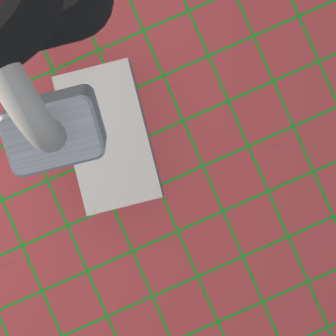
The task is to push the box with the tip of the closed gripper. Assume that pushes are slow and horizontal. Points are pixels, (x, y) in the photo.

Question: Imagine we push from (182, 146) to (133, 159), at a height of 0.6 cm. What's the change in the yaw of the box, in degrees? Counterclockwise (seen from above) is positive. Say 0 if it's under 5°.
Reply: -19

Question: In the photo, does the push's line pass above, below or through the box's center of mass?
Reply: Below it

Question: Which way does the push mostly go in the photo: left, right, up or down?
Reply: left
